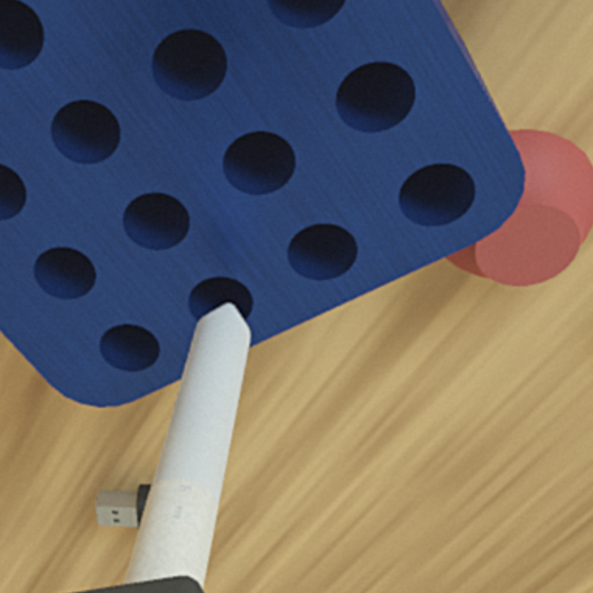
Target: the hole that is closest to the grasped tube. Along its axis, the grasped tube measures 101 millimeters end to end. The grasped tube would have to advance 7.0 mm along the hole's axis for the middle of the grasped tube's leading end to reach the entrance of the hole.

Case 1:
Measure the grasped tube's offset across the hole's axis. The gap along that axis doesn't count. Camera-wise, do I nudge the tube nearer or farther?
farther
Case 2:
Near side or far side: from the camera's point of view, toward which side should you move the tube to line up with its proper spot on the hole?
Far side
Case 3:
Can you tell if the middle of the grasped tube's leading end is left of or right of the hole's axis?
right
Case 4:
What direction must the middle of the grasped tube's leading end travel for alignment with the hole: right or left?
left
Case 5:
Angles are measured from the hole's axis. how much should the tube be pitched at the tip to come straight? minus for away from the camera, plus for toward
+4.2°
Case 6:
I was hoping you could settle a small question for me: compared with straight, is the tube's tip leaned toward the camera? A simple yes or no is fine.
No
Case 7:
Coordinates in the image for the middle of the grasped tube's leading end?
(228, 309)
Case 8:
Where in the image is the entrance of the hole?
(220, 303)
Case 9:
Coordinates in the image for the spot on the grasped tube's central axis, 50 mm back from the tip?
(182, 503)
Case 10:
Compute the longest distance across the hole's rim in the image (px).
65 px
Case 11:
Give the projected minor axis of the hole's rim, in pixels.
52 px
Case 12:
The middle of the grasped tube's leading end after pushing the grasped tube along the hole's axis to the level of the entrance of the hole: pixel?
(229, 287)
